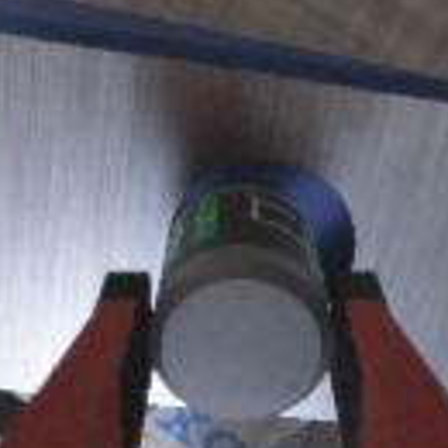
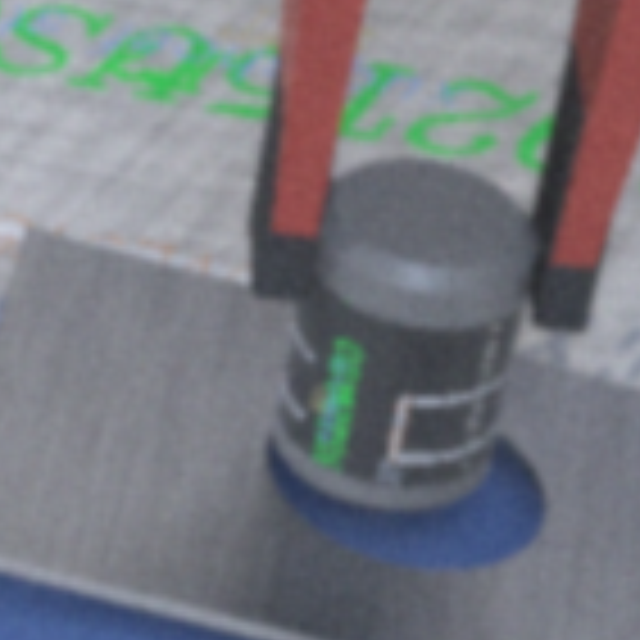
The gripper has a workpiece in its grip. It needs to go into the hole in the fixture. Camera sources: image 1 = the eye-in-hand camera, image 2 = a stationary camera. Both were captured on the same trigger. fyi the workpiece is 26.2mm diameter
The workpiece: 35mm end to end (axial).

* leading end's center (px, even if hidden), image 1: (241,251)
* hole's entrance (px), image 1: (261,250)
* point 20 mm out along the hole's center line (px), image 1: (273,300)
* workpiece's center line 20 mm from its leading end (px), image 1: (241,302)
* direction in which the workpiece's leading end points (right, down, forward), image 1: [0.00, -0.42, 0.91]
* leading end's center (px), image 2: (378,453)
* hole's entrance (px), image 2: (406,477)
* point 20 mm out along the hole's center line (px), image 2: (446,344)
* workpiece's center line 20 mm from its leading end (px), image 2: (407,318)
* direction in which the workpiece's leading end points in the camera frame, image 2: [-0.16, 0.80, 0.58]
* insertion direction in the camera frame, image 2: [-0.22, 0.79, 0.57]
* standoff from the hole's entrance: 0.002 m
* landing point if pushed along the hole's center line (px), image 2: (374,467)
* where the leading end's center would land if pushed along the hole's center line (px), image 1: (240,246)

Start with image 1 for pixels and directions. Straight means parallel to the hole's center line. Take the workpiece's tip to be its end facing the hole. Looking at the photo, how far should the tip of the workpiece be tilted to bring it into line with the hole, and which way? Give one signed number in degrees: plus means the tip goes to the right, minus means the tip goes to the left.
-4°

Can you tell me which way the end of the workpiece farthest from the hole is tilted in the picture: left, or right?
Left

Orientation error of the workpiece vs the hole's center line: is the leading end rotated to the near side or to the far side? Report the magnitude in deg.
1 deg to the far side

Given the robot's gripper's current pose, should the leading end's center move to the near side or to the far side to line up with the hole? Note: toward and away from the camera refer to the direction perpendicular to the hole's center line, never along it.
far side

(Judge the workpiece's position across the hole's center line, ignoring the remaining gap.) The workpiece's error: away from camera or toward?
Toward the camera.

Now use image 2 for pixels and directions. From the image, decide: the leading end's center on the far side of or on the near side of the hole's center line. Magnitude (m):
0.000 m
